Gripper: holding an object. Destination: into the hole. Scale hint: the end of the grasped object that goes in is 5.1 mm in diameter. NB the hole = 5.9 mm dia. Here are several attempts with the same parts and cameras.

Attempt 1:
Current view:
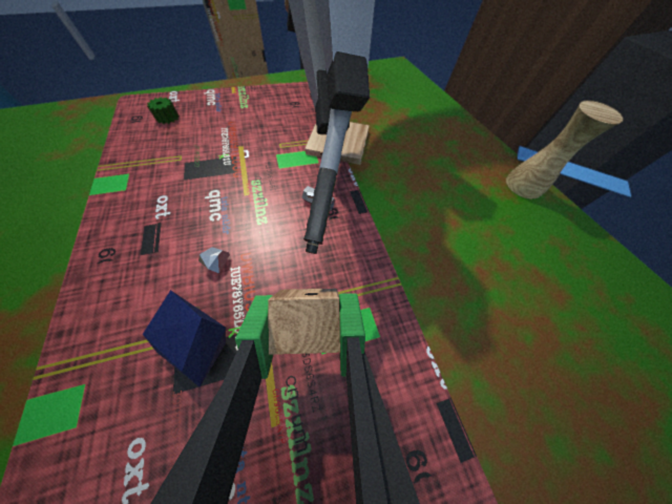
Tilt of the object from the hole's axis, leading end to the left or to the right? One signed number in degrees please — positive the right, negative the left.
-13
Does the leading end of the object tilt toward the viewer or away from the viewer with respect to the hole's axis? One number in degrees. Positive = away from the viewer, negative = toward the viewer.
-5
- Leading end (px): [310, 252]
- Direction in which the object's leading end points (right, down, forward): [-0.20, 0.97, -0.10]
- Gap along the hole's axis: 18.3 mm

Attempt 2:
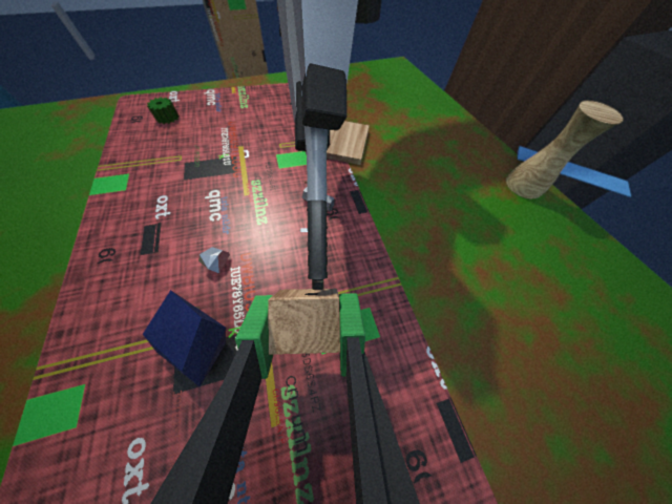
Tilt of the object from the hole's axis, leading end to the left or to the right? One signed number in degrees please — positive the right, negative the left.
0
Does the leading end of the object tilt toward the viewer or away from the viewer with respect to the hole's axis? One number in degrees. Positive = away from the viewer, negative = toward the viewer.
2
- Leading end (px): [318, 289]
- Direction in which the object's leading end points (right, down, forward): [0.01, 1.00, 0.04]
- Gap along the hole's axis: 2.6 mm
